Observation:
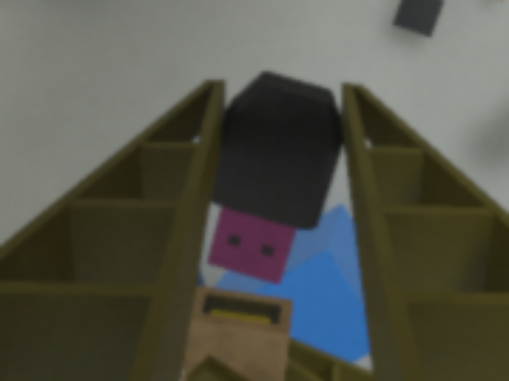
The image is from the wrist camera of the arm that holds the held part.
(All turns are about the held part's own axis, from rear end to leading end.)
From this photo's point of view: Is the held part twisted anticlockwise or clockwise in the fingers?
Clockwise
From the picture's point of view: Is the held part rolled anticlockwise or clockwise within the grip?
Clockwise
